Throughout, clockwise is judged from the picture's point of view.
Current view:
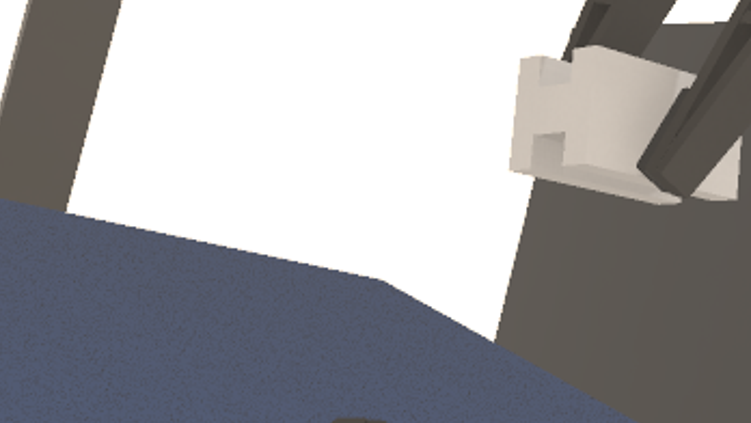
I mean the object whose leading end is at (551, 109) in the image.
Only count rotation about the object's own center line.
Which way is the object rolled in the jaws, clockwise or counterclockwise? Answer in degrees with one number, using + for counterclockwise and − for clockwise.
+13.0

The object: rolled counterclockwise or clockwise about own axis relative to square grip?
Counterclockwise
